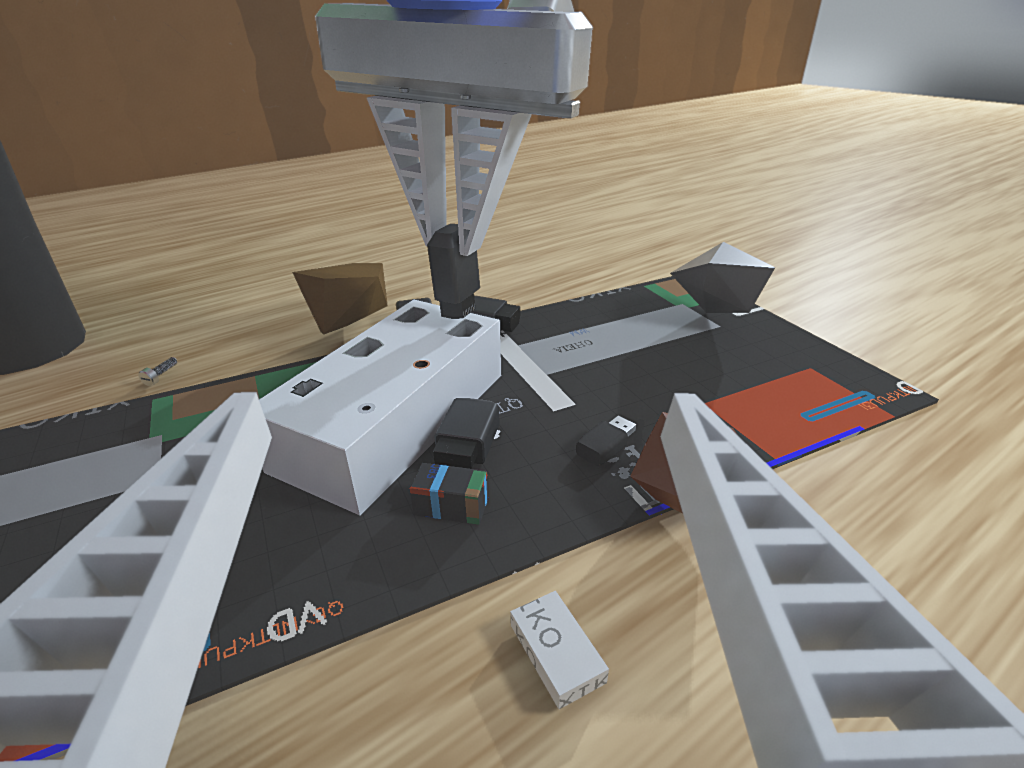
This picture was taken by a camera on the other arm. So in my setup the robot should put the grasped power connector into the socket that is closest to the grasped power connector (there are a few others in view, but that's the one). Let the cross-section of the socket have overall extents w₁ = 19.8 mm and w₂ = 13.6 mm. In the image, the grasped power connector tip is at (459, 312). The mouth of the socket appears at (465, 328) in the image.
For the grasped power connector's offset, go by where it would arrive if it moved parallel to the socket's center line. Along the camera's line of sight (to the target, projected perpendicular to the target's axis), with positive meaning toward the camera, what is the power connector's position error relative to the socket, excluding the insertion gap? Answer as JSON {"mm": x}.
{"mm": -5}

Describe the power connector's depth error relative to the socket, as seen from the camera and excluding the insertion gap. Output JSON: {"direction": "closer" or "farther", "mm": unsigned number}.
{"direction": "farther", "mm": 5}

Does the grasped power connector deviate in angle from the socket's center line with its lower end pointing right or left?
right

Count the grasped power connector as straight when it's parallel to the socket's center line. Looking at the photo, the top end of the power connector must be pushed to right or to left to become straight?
right

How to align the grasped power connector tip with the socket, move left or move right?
right

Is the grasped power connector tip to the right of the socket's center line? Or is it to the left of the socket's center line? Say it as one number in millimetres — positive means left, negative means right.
3

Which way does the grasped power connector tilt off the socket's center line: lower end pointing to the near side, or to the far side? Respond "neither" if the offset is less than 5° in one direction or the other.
neither
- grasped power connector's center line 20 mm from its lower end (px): (456, 279)
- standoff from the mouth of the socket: 8 mm
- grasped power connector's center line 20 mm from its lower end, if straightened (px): (457, 280)
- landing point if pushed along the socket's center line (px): (460, 324)
